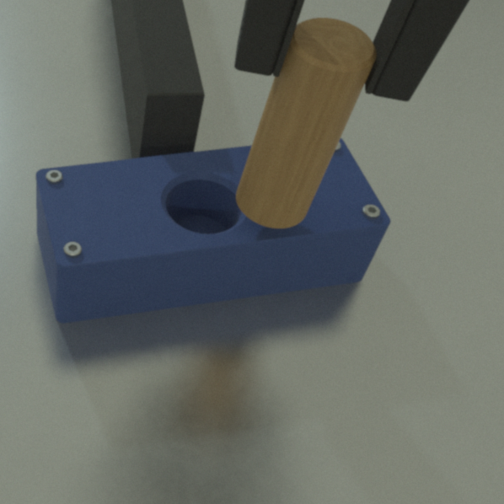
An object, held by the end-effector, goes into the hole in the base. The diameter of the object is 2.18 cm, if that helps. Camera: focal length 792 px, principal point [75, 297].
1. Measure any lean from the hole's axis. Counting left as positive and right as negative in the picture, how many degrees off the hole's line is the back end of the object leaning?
-3°

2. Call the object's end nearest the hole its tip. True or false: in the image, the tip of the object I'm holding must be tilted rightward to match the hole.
True

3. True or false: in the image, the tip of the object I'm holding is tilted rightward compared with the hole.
False

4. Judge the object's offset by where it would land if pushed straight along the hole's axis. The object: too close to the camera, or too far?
Too close

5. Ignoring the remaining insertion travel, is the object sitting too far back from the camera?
No.

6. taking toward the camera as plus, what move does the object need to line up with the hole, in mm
-1.1 mm

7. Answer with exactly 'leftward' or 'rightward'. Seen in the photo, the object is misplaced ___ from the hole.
rightward

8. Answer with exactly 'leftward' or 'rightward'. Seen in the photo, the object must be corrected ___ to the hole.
leftward
